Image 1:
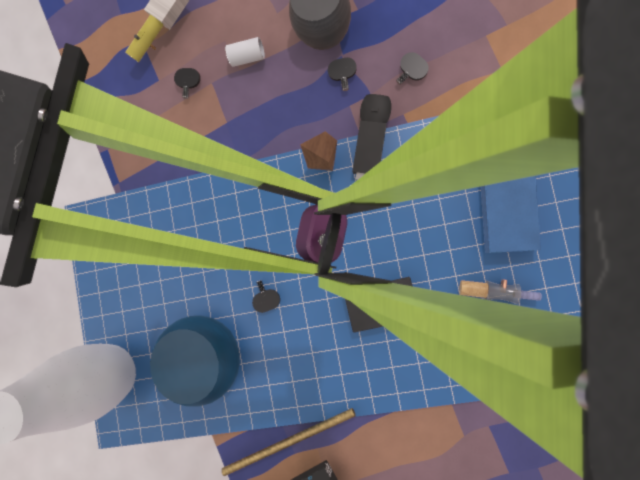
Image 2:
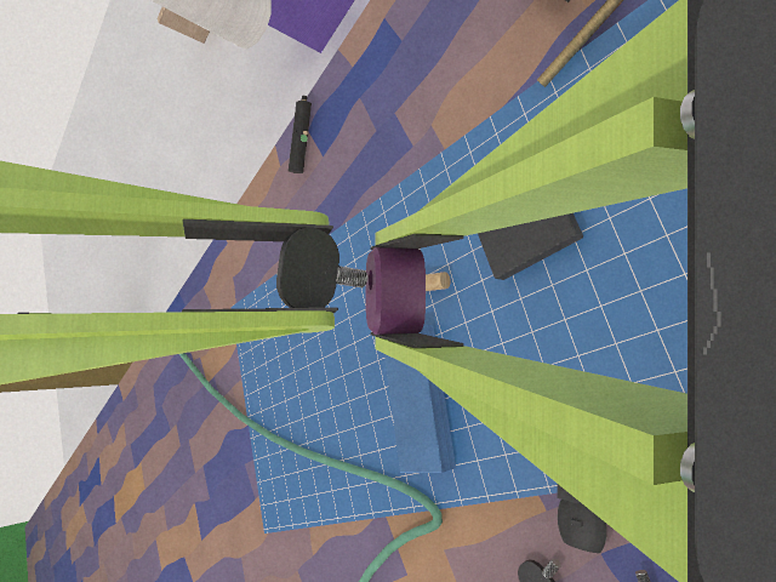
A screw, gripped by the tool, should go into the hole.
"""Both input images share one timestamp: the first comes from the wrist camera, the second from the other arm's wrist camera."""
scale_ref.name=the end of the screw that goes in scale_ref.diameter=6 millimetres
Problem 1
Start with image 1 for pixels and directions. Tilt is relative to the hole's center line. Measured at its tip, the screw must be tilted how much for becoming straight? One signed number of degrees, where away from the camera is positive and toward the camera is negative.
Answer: -19°

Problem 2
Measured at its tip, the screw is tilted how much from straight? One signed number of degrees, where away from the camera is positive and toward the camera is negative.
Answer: +19°

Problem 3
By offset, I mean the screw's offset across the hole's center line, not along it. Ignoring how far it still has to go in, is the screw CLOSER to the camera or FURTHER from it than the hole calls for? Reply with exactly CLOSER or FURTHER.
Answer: CLOSER

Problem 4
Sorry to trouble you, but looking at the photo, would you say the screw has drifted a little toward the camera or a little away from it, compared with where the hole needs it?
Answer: toward

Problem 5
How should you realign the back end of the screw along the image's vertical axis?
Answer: Tilt it up
